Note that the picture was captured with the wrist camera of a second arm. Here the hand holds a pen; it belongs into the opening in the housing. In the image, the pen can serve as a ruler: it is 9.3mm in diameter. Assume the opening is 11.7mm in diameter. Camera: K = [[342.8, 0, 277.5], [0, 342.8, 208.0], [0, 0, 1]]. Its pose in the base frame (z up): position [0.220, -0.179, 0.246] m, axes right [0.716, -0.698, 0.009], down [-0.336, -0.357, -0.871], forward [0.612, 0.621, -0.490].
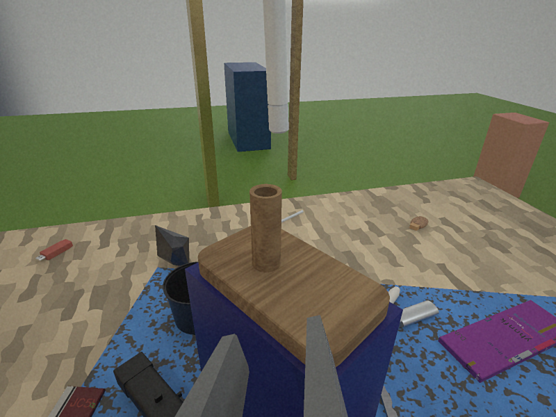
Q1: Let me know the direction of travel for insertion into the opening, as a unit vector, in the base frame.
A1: [0.00, 0.00, -1.00]
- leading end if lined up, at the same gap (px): x=265, y=133
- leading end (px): x=279, y=131
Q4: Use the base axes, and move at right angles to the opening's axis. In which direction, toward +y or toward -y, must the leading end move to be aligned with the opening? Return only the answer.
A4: +y
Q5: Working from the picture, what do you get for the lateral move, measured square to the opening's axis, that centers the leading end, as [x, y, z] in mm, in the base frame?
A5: [-7.0, 2.0, 0.0]
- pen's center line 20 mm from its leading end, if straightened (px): x=279, y=87
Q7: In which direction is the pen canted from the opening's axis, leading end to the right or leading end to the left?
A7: right
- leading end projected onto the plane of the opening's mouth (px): x=278, y=188
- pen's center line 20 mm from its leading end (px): x=277, y=87
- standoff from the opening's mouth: 30 mm
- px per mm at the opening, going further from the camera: 0.9
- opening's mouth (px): x=265, y=190
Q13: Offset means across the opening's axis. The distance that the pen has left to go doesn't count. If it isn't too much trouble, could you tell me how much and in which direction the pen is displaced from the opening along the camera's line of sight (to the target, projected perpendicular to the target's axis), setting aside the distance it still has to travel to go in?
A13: 3 mm away from the camera
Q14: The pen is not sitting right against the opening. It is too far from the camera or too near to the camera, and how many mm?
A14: Too far from the camera, by 3 mm.
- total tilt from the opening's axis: 3°
